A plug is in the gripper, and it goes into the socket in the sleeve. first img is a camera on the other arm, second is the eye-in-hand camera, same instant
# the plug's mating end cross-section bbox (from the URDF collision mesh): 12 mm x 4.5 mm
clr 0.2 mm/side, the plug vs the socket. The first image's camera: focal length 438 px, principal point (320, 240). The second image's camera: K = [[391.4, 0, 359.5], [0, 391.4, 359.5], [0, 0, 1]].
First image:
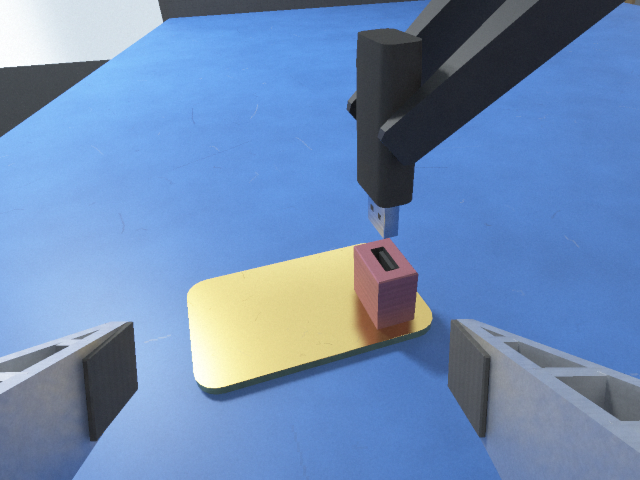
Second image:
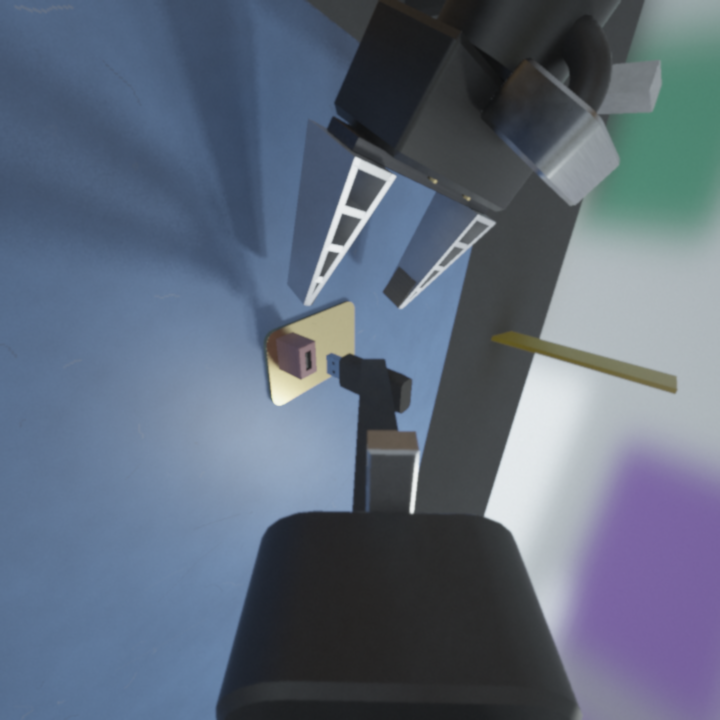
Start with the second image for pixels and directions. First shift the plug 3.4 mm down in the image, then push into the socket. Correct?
Yes. It's already straight, so go ahead.

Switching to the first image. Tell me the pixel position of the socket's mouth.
(384, 258)

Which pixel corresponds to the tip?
(382, 227)

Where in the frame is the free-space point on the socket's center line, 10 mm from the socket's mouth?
(385, 232)

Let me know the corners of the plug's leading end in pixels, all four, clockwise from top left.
(367, 218), (381, 215), (398, 236), (383, 239)

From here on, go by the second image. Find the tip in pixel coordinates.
(328, 363)

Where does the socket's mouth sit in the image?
(308, 360)

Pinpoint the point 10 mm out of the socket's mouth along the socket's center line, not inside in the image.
(320, 366)

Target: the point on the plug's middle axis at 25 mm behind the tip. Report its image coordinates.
(363, 377)

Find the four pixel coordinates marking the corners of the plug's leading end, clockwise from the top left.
(325, 354), (331, 352), (331, 370), (326, 373)

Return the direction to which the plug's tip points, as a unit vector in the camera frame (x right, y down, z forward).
[-0.77, -0.31, 0.56]

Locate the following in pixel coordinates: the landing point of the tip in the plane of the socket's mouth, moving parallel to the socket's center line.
(311, 355)

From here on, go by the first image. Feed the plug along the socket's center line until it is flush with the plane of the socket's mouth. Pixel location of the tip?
(381, 264)
